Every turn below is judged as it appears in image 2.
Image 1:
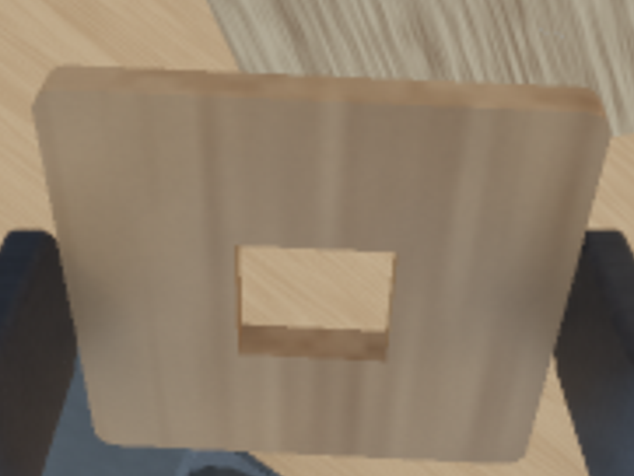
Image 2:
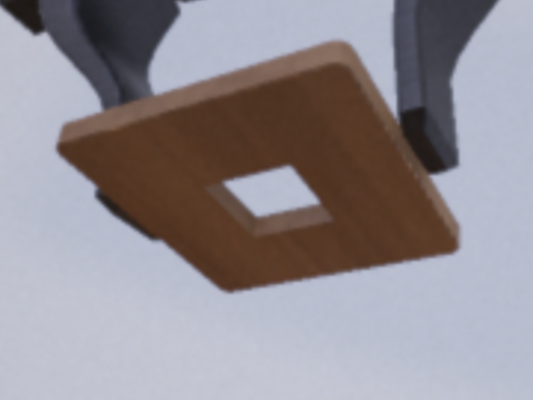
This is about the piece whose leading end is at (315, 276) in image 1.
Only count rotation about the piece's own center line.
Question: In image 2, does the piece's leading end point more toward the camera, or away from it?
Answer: Toward
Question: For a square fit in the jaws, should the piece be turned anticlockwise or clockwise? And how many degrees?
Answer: 1.4° clockwise
